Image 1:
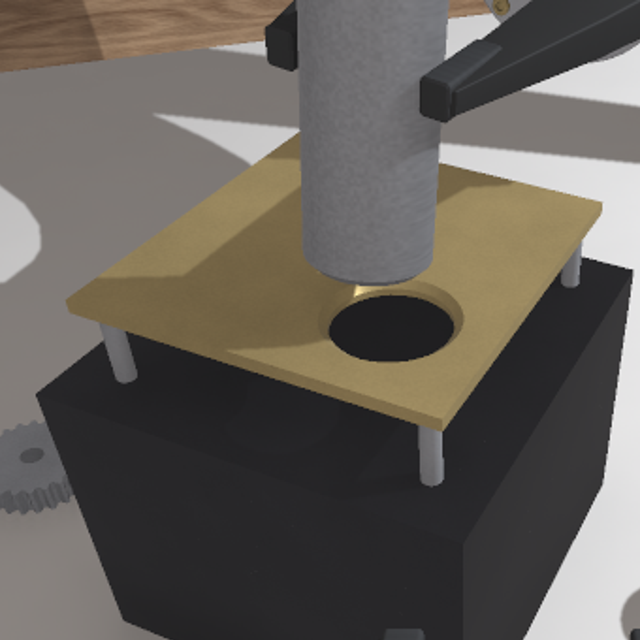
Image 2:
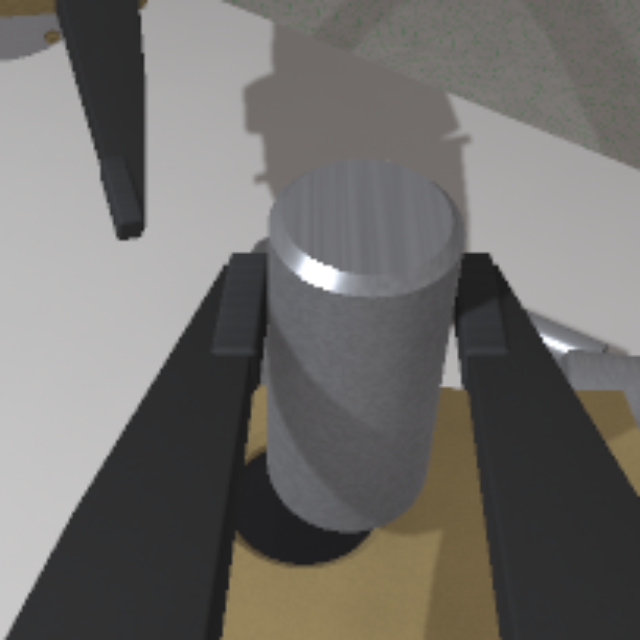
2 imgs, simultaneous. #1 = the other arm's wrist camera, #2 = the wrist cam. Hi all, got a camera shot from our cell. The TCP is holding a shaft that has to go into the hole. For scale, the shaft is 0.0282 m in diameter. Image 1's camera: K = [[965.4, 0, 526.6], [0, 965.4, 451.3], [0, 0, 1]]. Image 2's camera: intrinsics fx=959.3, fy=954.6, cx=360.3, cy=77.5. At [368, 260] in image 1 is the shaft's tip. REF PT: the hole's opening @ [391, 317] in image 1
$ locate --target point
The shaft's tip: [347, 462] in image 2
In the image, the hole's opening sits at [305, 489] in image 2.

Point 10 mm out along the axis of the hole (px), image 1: [389, 279]
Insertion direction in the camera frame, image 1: [-0.05, 0.73, 0.68]
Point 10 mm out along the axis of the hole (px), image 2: [307, 450]
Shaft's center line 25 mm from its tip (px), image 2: [354, 370]
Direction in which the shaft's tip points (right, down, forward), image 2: [-0.06, 0.82, 0.56]
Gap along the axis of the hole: 10.9 mm
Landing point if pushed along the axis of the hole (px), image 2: [343, 505]
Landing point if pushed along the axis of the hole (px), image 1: [371, 302]
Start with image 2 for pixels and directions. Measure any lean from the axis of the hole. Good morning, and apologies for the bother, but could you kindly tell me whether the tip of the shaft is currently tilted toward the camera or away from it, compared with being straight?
Away
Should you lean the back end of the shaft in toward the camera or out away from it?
away
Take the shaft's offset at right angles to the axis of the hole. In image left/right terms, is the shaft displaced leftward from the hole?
No
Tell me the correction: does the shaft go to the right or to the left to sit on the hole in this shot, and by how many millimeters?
To the left, 7.2 millimeters
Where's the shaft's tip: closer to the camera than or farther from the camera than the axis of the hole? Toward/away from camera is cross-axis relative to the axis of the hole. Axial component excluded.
Closer
